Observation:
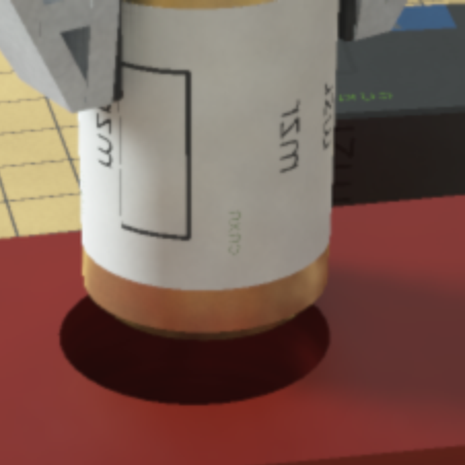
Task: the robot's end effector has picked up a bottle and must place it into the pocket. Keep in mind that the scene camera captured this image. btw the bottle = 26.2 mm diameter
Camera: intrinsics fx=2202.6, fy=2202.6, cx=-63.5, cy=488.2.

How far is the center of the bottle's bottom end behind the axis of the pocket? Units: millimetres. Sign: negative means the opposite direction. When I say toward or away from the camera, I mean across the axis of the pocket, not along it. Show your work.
Lower end at (205, 291), pocket at (193, 333)
Gap along the axis ≈ 1.9 mm
Pushed straight in, it lands at (204, 306)
Its miss has a component of 26.5 px away from the viewer
Scale that way ≈ 4.67 px/mm
Offset = 26.5 / 4.67 = 5.7 mm
Answer: 5.7

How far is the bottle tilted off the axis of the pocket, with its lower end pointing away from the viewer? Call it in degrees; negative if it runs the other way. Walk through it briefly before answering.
If it were straight, the bottle would be seen about 60° from end-on
It's seen about 63° from end-on
Its top leans 63 - 60 = 3° away from the viewer, so its lower end points toward the viewer
Answer: -3
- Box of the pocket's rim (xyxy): [59, 267, 329, 405]
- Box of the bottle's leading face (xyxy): [102, 246, 308, 340]
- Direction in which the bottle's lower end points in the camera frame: [0.06, 0.84, 0.53]
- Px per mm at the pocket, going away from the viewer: 4.8
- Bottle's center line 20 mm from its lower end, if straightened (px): (207, 122)
